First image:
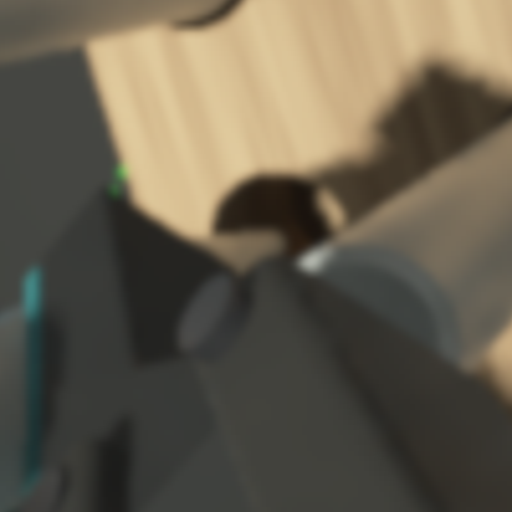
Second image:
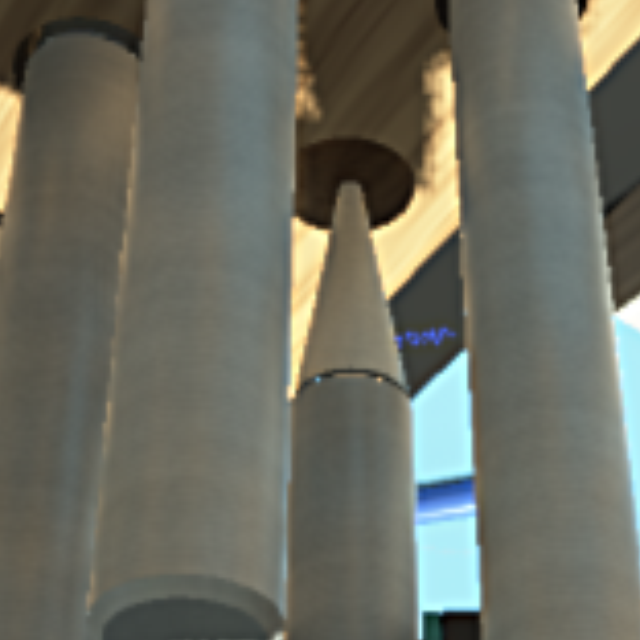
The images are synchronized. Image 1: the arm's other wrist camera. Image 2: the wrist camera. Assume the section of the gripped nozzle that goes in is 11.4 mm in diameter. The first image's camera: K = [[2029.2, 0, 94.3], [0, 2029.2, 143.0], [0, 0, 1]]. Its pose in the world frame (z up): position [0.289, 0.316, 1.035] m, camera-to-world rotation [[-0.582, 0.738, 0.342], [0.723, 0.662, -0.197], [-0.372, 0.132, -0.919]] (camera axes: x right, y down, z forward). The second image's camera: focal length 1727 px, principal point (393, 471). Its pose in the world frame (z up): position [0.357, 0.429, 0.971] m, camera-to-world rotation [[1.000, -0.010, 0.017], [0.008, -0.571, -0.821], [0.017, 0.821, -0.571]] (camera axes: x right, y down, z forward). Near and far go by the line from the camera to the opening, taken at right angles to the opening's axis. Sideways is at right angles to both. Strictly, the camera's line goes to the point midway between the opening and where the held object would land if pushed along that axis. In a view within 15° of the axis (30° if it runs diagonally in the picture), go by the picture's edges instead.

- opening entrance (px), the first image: (277, 242)
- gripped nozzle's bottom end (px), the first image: (274, 243)
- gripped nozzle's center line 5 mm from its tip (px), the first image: (259, 252)
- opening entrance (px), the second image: (347, 187)
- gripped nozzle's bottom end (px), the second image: (350, 189)
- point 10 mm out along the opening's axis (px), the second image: (347, 258)
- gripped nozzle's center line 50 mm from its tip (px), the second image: (352, 595)
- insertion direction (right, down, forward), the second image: [-0.02, -0.82, 0.57]
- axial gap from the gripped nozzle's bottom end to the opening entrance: 0.2 mm
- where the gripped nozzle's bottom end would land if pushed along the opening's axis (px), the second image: (350, 188)
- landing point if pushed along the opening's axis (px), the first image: (274, 243)
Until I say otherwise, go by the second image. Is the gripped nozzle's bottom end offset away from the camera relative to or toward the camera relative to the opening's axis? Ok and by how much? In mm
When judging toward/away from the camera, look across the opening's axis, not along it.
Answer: away, 0.1 mm
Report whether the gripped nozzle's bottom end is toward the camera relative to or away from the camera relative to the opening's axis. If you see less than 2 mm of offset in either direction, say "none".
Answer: none
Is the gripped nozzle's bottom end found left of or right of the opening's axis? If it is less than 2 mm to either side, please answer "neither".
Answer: neither
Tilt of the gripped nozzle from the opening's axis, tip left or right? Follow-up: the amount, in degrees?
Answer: 0 degrees
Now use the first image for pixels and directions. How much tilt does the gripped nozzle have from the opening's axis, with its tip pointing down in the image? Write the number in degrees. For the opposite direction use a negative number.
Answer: 0
